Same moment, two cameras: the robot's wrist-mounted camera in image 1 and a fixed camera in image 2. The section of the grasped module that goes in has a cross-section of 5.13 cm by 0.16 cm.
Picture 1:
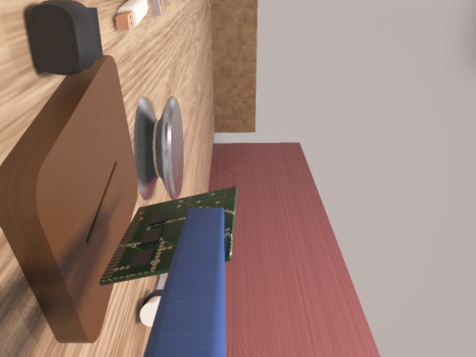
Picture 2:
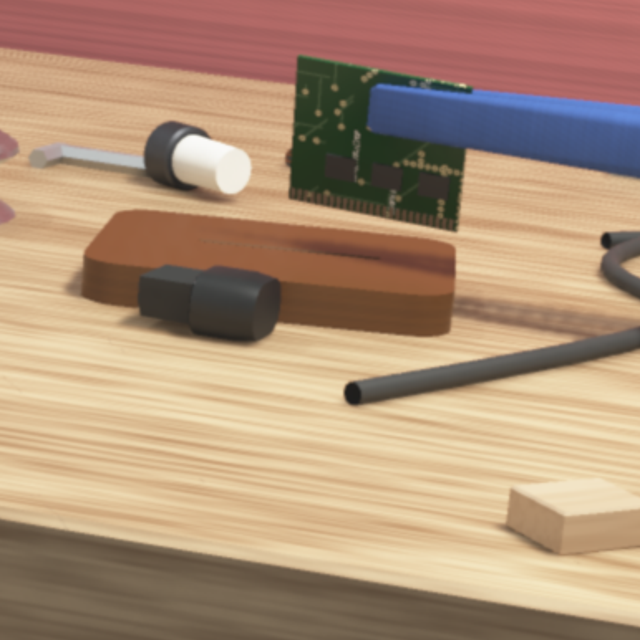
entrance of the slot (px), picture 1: [103, 197]

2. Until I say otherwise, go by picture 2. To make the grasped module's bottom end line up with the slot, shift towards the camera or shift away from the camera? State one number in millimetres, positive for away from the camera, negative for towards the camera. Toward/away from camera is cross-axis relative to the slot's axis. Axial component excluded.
-2
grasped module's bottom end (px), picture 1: [122, 241]
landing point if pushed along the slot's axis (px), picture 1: [90, 241]
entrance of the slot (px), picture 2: [289, 249]
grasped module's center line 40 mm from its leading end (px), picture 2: [383, 86]
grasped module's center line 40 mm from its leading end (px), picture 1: [221, 220]
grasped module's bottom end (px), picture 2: [372, 215]
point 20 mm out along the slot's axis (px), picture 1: [150, 197]

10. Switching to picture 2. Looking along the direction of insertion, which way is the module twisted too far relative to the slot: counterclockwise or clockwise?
clockwise
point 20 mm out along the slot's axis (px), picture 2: [295, 181]

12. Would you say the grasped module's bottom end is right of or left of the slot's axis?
right

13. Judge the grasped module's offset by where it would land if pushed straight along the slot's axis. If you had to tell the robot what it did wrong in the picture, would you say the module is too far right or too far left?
I'd say it's too far right.
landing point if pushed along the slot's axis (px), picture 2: [368, 255]

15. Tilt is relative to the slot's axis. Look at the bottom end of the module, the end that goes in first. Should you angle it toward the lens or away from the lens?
toward

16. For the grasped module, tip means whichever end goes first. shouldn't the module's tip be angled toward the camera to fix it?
yes

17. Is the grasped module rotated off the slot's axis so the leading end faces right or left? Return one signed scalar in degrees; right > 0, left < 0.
+1

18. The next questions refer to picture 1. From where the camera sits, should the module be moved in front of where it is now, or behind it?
behind

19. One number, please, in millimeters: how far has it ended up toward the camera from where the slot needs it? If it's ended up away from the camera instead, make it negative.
+15 mm

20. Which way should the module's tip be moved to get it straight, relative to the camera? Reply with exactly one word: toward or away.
toward

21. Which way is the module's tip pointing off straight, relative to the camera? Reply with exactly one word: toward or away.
away
